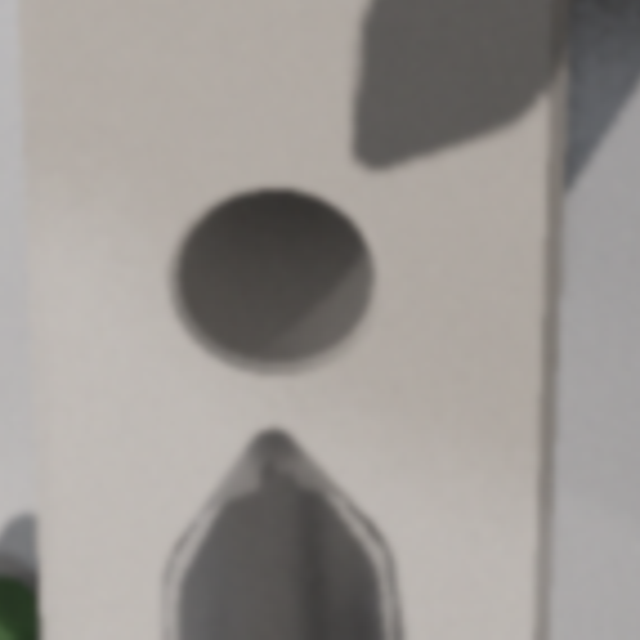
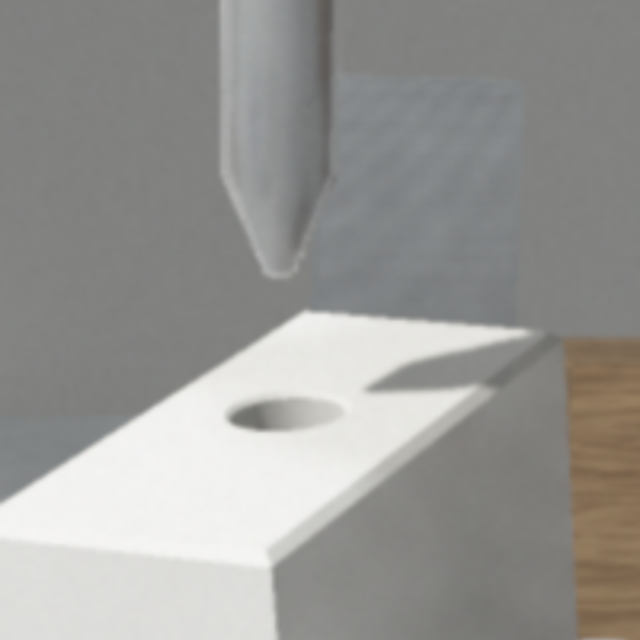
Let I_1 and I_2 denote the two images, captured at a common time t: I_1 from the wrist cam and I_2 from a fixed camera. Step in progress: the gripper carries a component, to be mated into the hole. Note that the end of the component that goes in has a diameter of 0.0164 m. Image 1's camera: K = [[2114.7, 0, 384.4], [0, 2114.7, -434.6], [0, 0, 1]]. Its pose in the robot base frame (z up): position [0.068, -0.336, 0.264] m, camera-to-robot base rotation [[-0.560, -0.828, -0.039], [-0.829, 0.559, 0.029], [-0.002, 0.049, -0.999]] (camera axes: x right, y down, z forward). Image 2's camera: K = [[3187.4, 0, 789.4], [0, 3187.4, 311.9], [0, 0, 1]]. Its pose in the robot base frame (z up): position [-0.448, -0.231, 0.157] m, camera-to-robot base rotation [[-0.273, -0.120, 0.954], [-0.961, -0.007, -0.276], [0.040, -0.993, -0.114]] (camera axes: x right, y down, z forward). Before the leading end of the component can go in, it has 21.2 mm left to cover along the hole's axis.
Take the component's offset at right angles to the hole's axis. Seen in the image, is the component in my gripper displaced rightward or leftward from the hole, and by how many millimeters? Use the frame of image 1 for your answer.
Rightward, 0.9 mm
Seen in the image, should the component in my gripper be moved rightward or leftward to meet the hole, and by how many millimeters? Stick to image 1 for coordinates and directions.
Leftward, 0.9 mm
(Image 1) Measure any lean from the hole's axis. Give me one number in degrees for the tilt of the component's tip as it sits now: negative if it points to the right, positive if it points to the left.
+5°
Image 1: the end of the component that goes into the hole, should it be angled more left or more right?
right
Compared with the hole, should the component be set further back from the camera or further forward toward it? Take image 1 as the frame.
Further forward
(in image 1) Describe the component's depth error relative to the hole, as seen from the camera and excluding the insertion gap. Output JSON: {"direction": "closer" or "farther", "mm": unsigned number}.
{"direction": "farther", "mm": 0.7}
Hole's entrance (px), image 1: [276, 281]
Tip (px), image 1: [271, 451]
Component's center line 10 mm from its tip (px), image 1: [276, 542]
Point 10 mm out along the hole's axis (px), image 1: [269, 352]
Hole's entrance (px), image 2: [287, 411]
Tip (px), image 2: [279, 273]
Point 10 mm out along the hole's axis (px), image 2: [282, 346]
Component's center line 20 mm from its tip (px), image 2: [280, 140]
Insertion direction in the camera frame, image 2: [0.02, 0.95, 0.30]
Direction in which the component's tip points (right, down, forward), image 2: [-0.06, 0.94, 0.32]
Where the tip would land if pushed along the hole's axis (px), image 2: [289, 413]
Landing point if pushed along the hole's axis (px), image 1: [285, 289]
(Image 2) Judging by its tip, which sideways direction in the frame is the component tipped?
Left
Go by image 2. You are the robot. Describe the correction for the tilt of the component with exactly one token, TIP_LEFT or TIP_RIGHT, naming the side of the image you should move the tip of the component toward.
TIP_RIGHT
